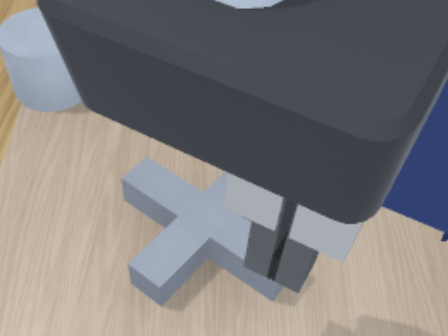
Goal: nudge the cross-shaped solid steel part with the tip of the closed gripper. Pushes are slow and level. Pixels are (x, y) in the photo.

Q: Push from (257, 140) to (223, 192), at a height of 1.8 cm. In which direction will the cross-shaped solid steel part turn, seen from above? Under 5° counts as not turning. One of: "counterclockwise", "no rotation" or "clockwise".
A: no rotation
